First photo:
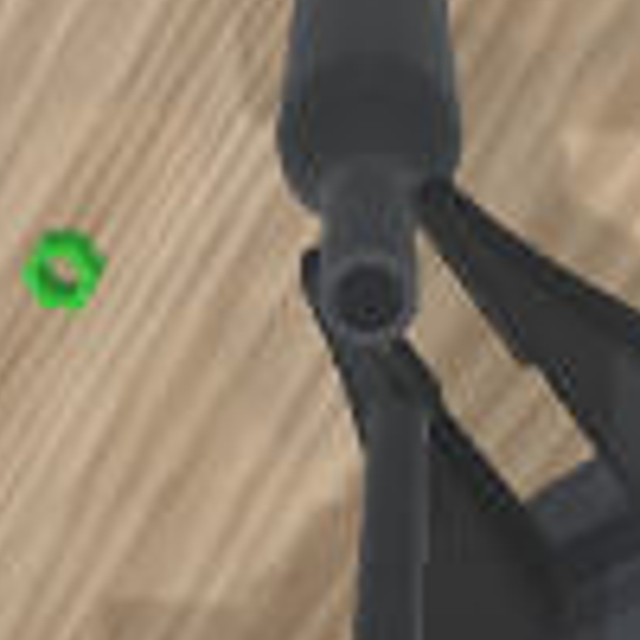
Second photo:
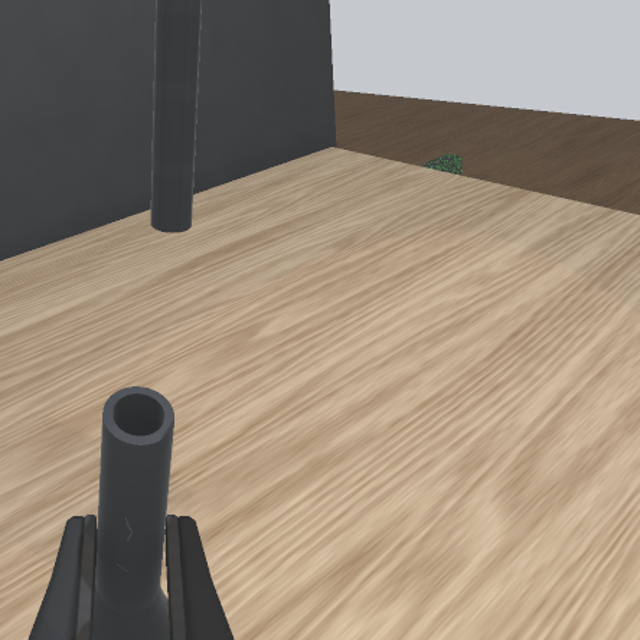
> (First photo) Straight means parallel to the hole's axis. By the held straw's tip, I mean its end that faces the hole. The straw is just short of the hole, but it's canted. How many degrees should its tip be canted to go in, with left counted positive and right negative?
+2°
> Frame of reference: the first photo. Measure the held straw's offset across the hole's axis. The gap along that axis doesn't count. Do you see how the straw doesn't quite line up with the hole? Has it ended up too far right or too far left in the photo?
It's ended up too far right.
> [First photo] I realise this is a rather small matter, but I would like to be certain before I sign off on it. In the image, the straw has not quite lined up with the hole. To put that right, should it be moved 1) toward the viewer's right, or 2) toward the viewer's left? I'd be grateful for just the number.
2
